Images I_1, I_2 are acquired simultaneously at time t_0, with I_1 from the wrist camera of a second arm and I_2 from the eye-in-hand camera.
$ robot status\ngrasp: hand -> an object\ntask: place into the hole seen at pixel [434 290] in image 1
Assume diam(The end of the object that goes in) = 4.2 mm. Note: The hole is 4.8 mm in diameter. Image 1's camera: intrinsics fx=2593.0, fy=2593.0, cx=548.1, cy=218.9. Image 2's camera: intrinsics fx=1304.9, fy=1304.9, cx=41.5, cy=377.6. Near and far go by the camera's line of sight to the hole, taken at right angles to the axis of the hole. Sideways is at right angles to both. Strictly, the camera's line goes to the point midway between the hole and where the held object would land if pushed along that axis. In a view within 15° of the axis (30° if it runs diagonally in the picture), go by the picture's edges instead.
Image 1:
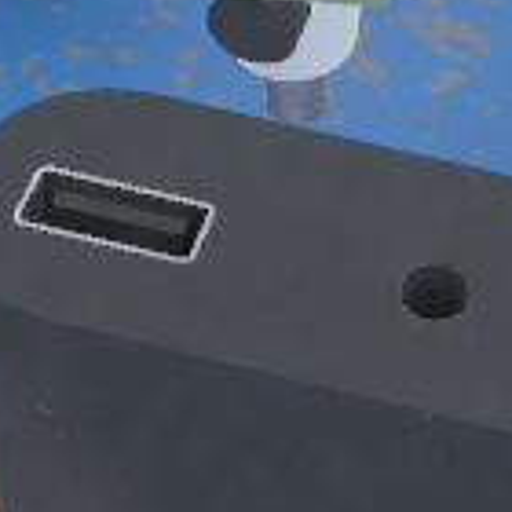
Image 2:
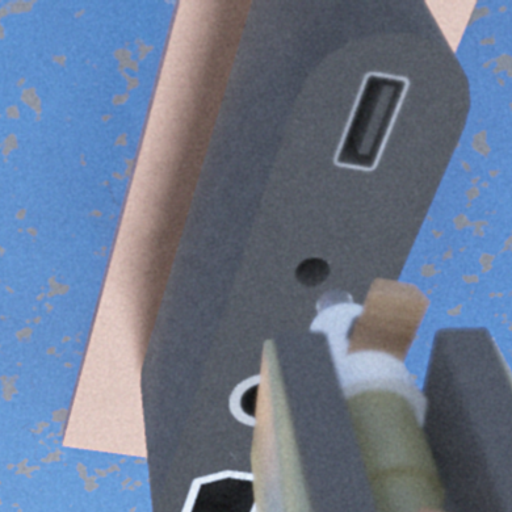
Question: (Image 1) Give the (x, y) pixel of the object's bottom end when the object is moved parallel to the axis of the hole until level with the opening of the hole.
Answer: (301, 297)
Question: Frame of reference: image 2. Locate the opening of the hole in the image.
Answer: (312, 272)
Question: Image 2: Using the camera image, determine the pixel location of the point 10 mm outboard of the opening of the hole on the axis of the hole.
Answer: (325, 316)
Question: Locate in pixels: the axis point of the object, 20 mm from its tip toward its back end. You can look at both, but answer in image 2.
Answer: (366, 406)
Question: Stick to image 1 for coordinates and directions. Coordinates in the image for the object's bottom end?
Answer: (298, 100)
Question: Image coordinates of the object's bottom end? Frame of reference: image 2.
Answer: (334, 303)
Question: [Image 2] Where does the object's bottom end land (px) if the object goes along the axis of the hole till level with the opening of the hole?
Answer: (308, 216)
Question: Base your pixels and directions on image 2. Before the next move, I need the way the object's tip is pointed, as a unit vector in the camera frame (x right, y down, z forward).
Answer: [0.01, -0.60, 0.80]
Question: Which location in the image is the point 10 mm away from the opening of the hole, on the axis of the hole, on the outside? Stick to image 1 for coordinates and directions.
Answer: (439, 193)
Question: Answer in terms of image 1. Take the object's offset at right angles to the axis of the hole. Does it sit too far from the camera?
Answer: No.
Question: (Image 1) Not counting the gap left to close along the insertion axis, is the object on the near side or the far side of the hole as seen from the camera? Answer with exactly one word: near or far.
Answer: near
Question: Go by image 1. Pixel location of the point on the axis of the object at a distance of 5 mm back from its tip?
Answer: (294, 44)
